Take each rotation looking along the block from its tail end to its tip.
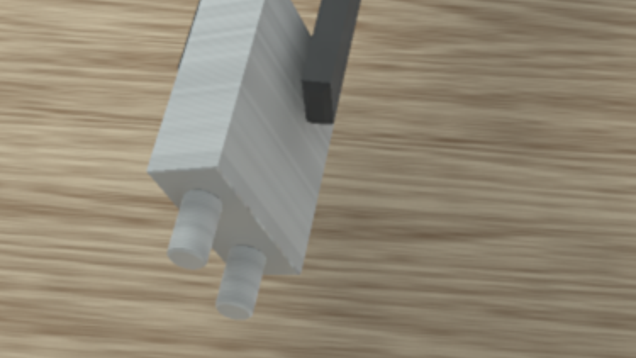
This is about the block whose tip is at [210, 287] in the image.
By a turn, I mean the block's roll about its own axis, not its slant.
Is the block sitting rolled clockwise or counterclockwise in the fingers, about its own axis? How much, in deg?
Clockwise, 18 degrees
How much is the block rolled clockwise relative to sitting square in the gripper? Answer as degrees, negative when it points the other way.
18
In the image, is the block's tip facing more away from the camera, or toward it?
Toward
